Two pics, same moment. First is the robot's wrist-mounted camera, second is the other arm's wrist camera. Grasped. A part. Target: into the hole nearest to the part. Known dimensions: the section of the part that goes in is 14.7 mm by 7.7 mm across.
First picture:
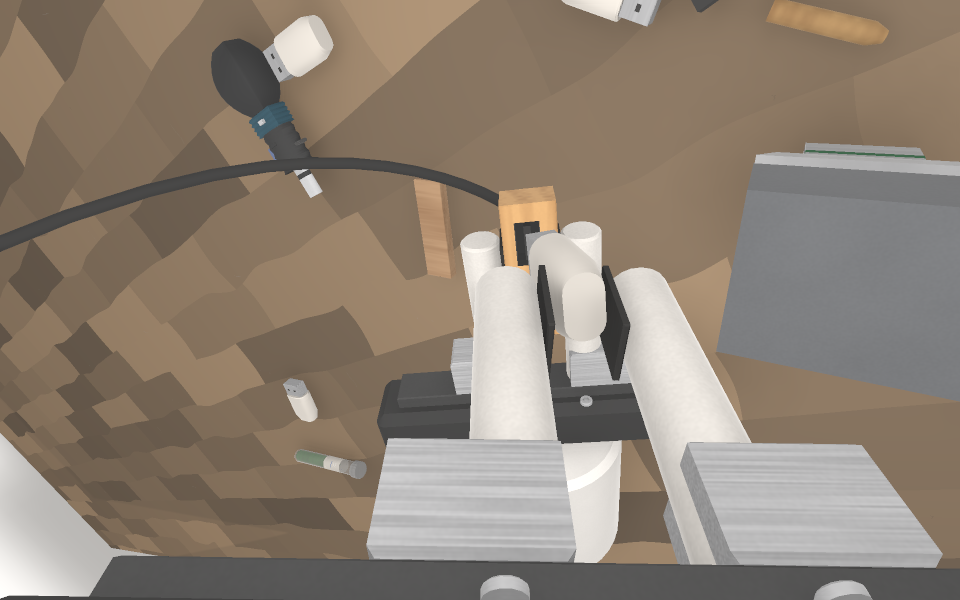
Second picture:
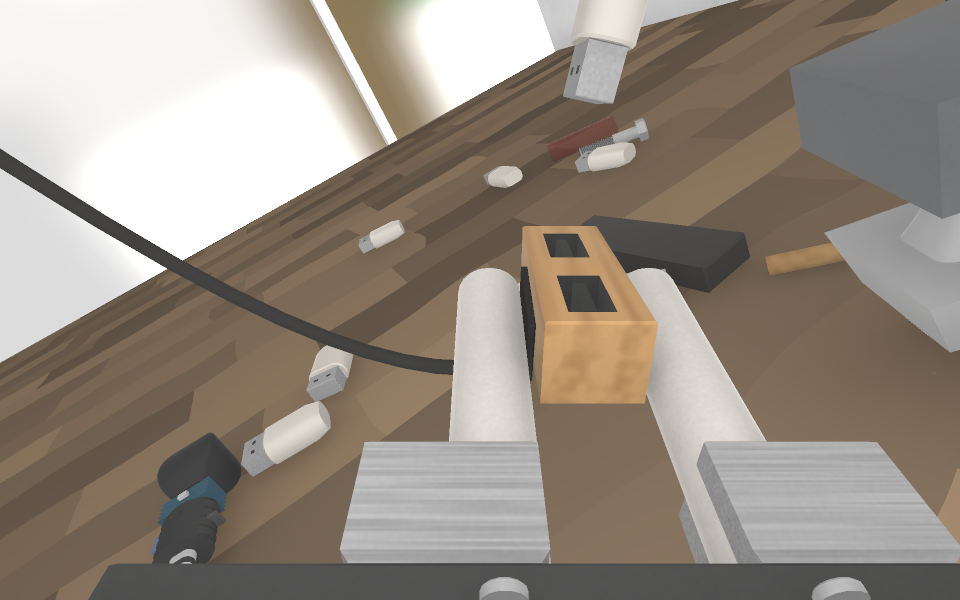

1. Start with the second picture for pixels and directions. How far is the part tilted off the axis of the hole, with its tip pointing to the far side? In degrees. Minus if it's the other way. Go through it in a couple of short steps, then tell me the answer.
If it were straight, the part would be seen about 85° from end-on
It's seen about 93° from end-on
Its back end leans 93 - 85 = 8° to the far side, so its tip points to the near side
Answer: -8
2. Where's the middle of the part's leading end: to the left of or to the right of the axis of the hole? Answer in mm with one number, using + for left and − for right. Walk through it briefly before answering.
Tip at [586, 100], hole at [565, 244]
Gap along the axis ≈ 29.2 mm
Pushed straight in, it lands at [575, 233]
Its miss has a component of 9.3 px right
Scale that way ≈ 4.47 px/mm
Offset = 9.3 / 4.47 = 2.1 mm
Answer: -2.1
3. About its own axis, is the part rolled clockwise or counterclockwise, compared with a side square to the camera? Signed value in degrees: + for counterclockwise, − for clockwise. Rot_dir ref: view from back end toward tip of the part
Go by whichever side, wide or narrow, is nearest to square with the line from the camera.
11
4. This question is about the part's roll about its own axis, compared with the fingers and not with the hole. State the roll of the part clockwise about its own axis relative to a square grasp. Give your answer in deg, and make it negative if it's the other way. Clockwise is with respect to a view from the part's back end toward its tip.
-8
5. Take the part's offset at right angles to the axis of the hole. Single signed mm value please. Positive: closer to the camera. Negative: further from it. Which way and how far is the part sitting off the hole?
-8.3
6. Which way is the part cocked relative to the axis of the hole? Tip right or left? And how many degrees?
Left, 10°
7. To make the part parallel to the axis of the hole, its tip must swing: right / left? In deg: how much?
Right, 10°
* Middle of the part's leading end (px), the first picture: [542, 258]
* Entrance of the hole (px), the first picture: [528, 244]
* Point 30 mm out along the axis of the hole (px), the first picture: [531, 286]
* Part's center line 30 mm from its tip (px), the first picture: [576, 298]
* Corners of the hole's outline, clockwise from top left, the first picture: [513, 223], [539, 220], [542, 264], [517, 266]
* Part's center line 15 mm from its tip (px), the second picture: [606, 21]
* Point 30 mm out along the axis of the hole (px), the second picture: [575, 99]
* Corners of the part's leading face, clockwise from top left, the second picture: [562, 96], [575, 95], [613, 103], [596, 104]
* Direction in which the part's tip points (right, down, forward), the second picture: [-0.20, 0.92, 0.34]
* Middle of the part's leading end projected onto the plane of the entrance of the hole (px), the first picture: [537, 220]
